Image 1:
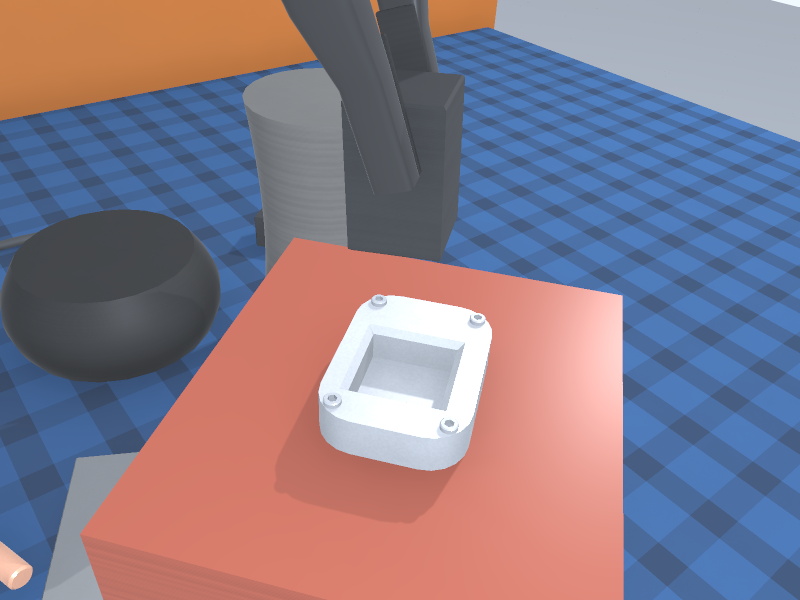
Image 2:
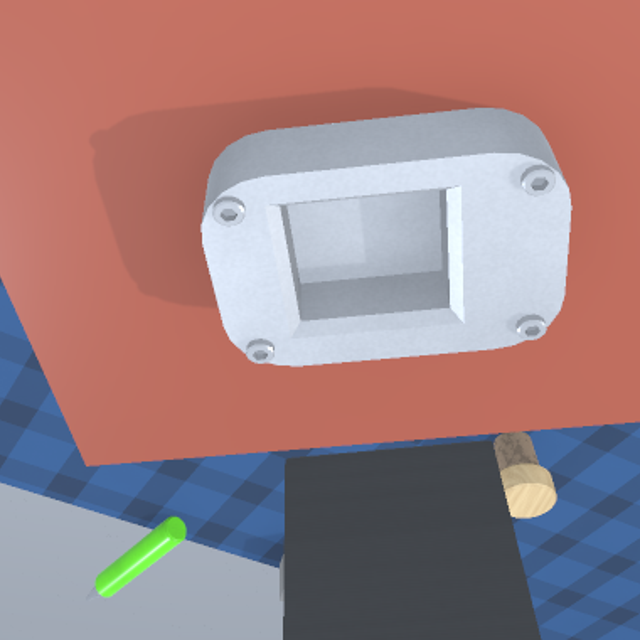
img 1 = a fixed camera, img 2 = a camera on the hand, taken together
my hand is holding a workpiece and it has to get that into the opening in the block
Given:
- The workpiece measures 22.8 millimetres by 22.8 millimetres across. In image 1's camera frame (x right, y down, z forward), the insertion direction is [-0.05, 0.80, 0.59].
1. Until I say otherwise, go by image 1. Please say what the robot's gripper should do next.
Tilt the workpiece's back end 3° right, pivoting on its tip. Move the workpiece 0.0024 m right. Then guide it straight in.

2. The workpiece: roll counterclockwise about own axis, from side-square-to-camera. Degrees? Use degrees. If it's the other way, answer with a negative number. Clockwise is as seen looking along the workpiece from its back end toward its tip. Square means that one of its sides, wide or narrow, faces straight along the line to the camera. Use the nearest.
-14
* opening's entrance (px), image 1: [405, 364]
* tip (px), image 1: [404, 233]
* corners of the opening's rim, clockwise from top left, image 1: [373, 328], [457, 345], [440, 404], [348, 385]
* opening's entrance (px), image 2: [369, 267]
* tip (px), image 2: [394, 508]
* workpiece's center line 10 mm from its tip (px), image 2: [403, 593]
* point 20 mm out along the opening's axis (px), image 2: [380, 364]
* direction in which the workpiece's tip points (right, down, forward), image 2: [-0.01, -0.52, 0.86]
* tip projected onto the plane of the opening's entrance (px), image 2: [368, 256]
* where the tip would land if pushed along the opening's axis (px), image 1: [397, 362]

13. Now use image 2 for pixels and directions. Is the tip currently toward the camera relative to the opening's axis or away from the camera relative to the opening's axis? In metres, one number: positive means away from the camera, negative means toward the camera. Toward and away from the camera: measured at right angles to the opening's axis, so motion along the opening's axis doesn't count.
-0.0024

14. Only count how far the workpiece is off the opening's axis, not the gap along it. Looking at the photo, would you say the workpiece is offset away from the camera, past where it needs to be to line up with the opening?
No
